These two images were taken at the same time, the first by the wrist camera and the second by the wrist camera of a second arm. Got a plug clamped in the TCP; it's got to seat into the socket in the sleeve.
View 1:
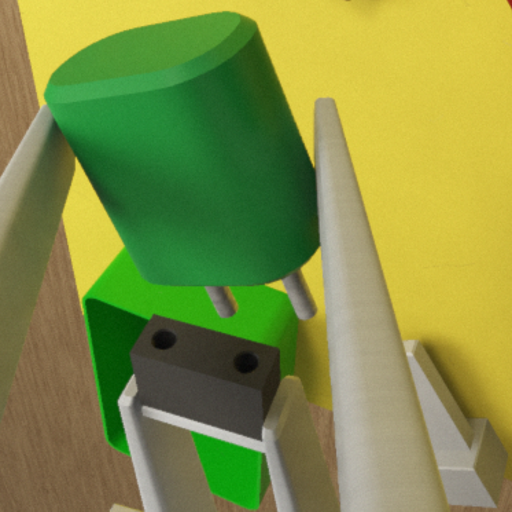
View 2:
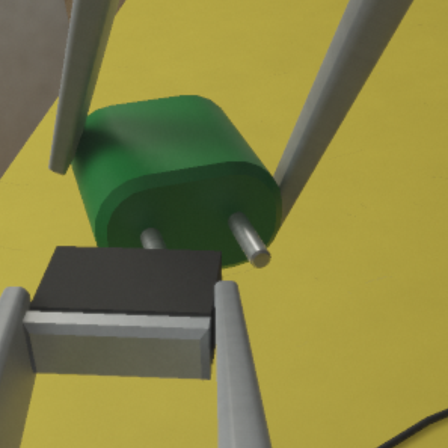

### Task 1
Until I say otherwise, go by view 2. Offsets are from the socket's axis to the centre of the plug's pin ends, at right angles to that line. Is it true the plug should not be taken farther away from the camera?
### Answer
Yes

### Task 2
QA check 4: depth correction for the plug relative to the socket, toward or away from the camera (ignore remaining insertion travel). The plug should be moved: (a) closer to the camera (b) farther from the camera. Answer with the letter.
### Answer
a

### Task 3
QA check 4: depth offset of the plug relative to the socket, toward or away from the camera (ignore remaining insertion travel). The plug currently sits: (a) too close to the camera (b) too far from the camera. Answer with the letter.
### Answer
b

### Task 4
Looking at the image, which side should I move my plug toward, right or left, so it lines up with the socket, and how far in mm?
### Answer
Left, 14 mm

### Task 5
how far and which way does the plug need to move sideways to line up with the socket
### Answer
14 mm left

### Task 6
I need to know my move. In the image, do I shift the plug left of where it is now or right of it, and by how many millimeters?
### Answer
Left of it, 14 mm

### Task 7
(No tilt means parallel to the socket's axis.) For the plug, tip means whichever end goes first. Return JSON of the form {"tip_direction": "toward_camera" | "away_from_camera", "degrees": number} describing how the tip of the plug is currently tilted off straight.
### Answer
{"tip_direction": "toward_camera", "degrees": 8}

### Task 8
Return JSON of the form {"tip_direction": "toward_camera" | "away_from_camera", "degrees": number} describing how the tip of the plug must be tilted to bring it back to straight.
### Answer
{"tip_direction": "away_from_camera", "degrees": 8}

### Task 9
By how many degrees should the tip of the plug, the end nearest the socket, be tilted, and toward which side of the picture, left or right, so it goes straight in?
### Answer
19° to the left
